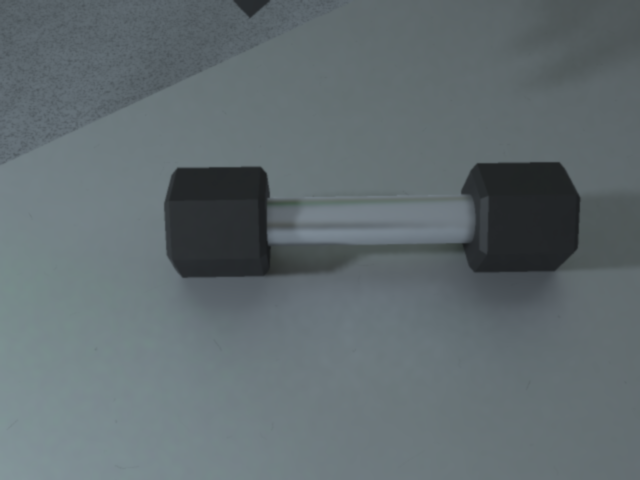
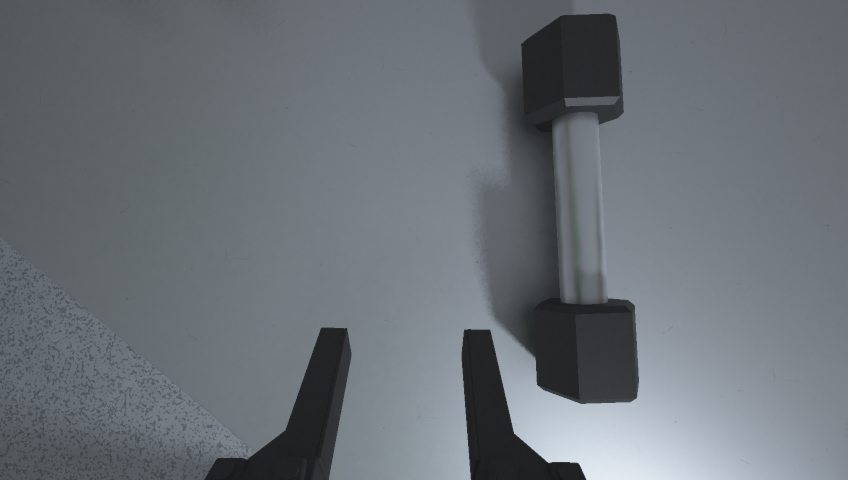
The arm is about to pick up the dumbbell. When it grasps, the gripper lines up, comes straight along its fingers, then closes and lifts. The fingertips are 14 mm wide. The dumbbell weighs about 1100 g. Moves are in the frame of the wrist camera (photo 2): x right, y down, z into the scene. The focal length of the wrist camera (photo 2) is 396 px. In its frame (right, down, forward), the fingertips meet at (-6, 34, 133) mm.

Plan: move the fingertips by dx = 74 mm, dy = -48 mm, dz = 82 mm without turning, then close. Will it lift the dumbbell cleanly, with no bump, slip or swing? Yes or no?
No
